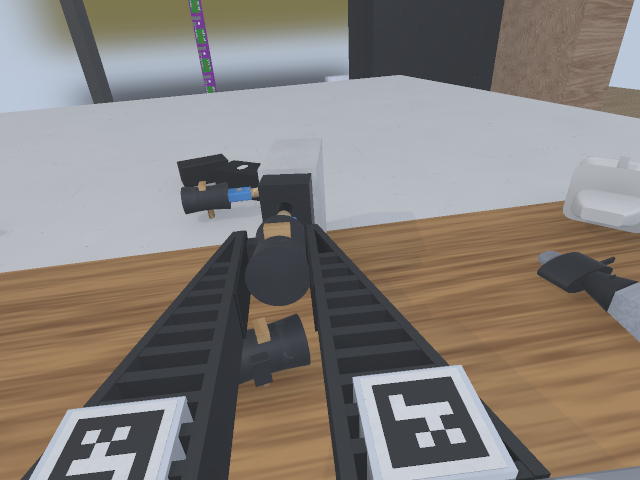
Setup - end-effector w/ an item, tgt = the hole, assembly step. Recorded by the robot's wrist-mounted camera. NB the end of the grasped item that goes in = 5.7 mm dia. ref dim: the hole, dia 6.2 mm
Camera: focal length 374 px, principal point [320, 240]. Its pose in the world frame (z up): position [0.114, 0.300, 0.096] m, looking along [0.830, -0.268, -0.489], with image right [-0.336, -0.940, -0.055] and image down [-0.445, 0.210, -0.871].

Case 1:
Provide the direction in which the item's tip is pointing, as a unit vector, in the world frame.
[0.95, -0.27, -0.14]
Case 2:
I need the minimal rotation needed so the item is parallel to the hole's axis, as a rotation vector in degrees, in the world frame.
[-3, -8, -7]
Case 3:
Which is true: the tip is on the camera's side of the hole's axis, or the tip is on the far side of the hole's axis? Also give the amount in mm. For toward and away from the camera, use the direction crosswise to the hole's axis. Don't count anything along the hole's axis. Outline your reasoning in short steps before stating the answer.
Tip at [283, 217], hole at [285, 209]
Gap along the axis ≈ 4.1 mm
Pushed straight in, it lands at [285, 212]
Its miss has a component of 2.8 px away from the camera
Scale that way ≈ 2.39 px/mm
Offset = 2.8 / 2.39 = 1.2 mm
Answer: far side, 1.2 mm
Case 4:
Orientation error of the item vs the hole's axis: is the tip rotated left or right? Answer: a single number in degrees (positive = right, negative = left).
-3
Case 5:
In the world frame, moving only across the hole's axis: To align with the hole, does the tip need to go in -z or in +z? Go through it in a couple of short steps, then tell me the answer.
Move right ≈ -0.4 mm, along [-0.36, -0.86, -0.36]
Move away from the camera ≈ -1.2 mm, along [0.14, 0.33, -0.93]
z: -0.4 × -0.36 + -1.2 × -0.93 = 1.3 mm
Answer: +z
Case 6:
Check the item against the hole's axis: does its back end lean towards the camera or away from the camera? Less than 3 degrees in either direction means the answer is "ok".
towards
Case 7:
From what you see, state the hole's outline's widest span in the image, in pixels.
17 px
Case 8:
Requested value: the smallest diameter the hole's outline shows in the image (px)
15 px
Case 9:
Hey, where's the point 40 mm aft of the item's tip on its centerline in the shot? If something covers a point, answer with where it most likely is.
[279, 262]
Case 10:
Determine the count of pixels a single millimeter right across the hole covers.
2.7
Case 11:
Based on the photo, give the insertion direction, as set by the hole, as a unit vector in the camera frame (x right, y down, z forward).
[0.05, -0.49, 0.87]
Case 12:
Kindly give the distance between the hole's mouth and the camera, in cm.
14.1 cm
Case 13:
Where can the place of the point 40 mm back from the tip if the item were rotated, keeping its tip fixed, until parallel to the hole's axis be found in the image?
[264, 282]
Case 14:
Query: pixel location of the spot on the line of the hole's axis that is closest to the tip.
[283, 214]
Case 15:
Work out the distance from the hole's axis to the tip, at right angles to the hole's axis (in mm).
1.2 mm
